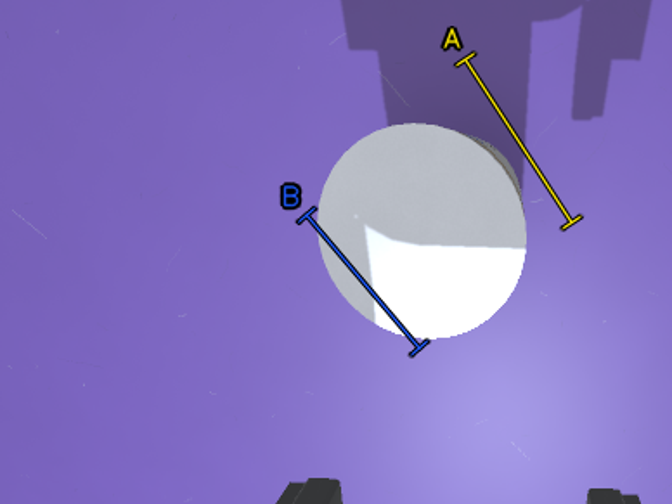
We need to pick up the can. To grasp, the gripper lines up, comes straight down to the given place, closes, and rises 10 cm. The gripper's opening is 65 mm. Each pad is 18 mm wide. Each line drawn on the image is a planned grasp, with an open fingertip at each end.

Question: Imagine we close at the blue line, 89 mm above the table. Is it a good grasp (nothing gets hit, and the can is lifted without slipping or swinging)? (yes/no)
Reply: no
